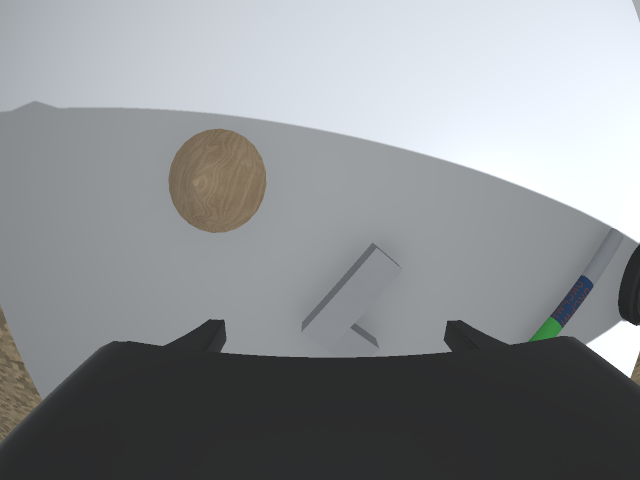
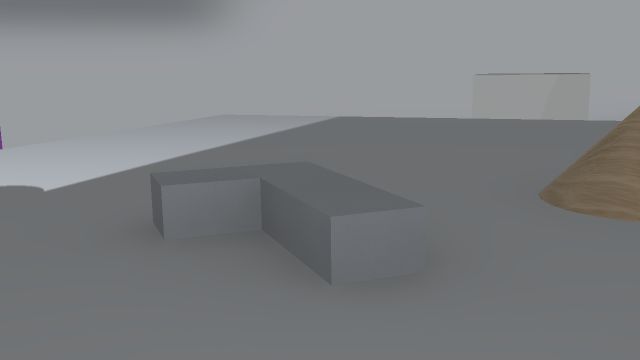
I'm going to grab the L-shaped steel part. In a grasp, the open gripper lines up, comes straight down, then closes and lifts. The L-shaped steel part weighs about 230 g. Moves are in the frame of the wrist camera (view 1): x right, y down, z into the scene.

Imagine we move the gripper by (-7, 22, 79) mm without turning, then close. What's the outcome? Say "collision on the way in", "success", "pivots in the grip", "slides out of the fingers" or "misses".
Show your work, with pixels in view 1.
Open fingertips: (251, 327) and (388, 329)
Their height above the table: 5 mm
Way in: clear.
The fingers overlap it by 10 mm from their tips.
Width at the pads: 39 mm
Once gripped, the pads press on it about 30° from head-on.
Weight: about 230 g
Center of mass: (350, 311), 17 mm horizontally from the middle of where it's gripped
The pads can hold that.
Answer: success
